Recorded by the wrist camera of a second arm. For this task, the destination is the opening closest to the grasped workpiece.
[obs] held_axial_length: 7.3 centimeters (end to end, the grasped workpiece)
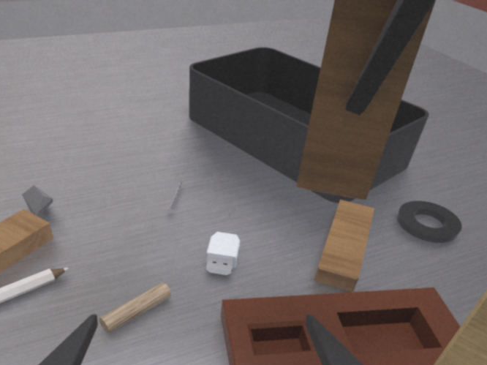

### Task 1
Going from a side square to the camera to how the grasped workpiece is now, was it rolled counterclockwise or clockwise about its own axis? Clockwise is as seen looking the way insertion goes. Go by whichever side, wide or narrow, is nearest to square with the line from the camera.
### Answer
Counterclockwise

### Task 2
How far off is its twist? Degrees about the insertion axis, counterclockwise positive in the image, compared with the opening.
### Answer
-23

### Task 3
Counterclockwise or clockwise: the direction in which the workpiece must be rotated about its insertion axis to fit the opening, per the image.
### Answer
counterclockwise

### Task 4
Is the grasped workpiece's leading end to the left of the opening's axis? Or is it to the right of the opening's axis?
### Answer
Right

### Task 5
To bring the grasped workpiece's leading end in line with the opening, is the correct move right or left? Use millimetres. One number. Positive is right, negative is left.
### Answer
-4

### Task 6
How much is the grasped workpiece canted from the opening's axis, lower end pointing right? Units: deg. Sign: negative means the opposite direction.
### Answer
0

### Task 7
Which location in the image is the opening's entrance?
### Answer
(281, 337)

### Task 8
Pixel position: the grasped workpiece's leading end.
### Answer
(331, 185)

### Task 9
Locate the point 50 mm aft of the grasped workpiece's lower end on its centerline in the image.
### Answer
(377, 16)

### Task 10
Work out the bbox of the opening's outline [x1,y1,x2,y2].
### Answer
[251, 323, 311, 352]

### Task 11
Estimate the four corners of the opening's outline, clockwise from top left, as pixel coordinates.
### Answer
(251, 326), (303, 323), (311, 348), (257, 352)

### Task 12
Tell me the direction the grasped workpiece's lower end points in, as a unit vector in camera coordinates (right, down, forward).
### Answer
[-0.05, 0.70, 0.72]

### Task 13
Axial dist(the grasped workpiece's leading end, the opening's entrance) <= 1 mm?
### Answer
No

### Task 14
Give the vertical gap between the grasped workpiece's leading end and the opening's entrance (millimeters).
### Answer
82 mm

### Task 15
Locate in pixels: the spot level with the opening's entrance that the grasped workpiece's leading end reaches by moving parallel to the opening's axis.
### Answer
(289, 337)

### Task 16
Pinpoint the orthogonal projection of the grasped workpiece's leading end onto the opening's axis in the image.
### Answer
(320, 184)
